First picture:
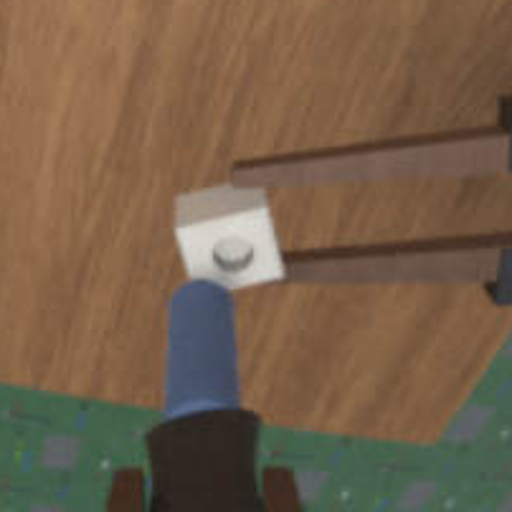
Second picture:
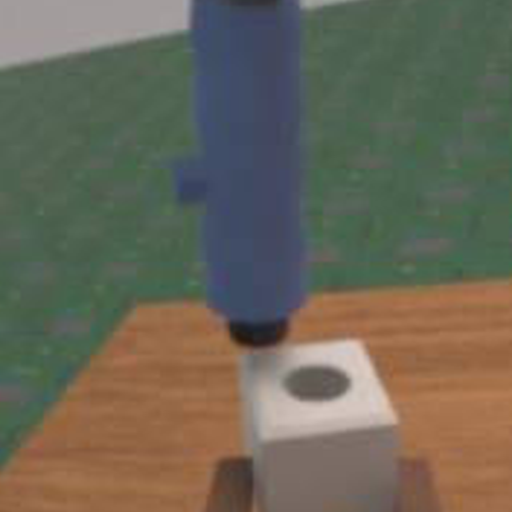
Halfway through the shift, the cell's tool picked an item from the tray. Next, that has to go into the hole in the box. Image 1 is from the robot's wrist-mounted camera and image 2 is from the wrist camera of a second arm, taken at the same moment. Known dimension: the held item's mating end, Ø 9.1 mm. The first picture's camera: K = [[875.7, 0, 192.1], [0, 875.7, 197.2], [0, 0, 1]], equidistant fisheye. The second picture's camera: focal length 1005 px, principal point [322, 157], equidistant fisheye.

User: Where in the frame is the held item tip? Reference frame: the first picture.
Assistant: [201, 295]
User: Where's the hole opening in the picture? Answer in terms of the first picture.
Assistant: [233, 254]
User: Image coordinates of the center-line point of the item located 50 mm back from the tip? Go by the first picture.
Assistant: [202, 430]
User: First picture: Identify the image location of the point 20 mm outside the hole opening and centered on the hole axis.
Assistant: [236, 297]
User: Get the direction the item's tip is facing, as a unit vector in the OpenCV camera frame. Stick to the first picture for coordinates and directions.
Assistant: [0.00, -0.40, 0.92]
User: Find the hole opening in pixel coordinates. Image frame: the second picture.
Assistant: [317, 382]
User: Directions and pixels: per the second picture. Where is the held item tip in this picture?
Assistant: [258, 333]
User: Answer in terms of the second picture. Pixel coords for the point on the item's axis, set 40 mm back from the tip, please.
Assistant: [247, 65]
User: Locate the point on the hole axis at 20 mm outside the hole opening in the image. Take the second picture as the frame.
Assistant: [315, 255]
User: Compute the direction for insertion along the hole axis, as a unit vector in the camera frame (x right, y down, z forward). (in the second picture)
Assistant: [0.01, 0.93, 0.36]
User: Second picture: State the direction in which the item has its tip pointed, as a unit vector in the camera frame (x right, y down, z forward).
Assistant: [0.01, 0.93, 0.36]
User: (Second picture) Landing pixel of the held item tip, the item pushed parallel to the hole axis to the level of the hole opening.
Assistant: [259, 354]
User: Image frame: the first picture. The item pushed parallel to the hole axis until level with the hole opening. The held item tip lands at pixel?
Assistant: [201, 287]
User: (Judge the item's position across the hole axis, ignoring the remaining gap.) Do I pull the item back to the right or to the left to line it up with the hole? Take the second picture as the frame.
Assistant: right
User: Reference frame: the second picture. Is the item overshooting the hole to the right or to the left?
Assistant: left
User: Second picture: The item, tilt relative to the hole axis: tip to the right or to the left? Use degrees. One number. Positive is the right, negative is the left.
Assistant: 0
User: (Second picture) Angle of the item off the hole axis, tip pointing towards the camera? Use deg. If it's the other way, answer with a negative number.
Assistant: 0
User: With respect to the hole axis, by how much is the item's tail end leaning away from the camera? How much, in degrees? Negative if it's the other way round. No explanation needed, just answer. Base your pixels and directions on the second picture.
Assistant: 0
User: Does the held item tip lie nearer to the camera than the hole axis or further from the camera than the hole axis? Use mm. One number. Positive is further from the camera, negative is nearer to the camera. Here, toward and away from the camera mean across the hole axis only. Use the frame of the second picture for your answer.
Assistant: 8.1
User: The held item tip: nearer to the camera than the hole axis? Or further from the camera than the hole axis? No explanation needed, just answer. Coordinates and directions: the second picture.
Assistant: further
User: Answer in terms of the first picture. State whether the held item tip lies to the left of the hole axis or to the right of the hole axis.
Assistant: left
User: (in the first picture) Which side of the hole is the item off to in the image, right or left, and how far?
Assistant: Left, 7.7 mm
